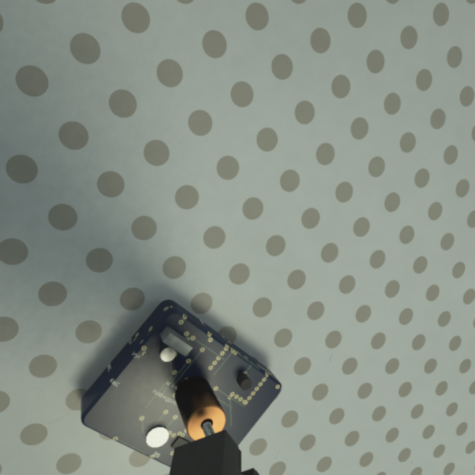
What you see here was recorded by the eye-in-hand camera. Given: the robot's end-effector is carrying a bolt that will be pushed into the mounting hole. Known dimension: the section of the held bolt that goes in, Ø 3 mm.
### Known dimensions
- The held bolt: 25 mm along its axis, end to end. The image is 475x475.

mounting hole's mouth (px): (206, 424)
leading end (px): (206, 426)
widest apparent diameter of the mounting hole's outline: 14 px
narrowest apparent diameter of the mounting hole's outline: 10 px
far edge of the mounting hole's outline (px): (209, 429)
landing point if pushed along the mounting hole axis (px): (203, 420)
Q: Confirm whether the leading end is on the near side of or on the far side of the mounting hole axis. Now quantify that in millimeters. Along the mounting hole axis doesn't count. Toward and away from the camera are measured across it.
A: 2.0 mm to the near side
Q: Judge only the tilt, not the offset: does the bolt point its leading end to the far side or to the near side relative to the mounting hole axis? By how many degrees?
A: Can't tell exactly from this view: somewhere between 7.0° to the near side and 21.0° to the far side. A closer look or another angle would help.
